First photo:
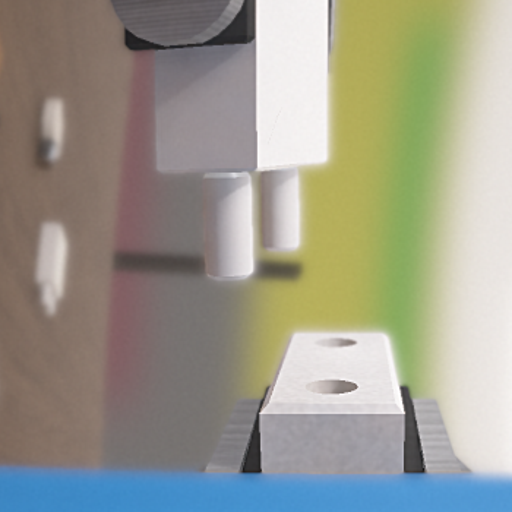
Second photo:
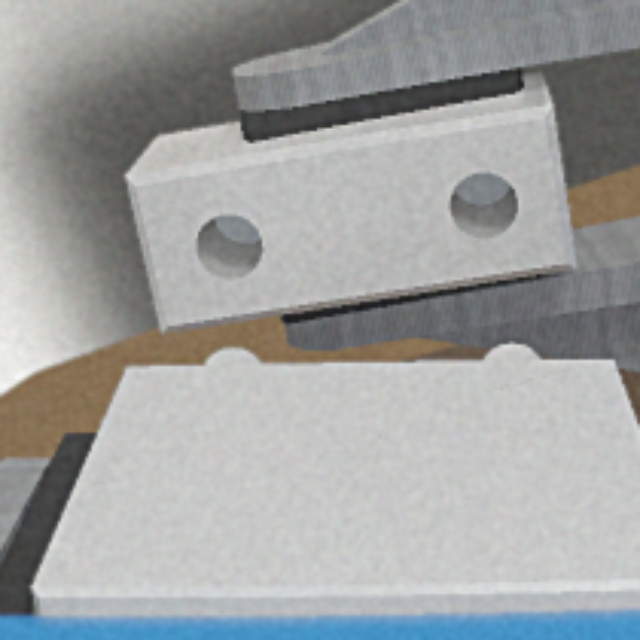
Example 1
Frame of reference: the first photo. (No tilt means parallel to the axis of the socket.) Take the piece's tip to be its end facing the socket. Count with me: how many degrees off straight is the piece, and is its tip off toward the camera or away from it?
2 degrees, away from the camera.
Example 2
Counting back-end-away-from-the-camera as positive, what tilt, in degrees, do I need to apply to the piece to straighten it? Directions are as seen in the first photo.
2 degrees
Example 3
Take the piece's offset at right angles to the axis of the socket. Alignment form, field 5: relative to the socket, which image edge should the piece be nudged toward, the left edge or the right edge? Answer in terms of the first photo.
Right edge
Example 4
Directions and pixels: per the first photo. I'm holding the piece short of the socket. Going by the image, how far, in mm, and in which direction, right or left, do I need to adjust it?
8.5 mm, right
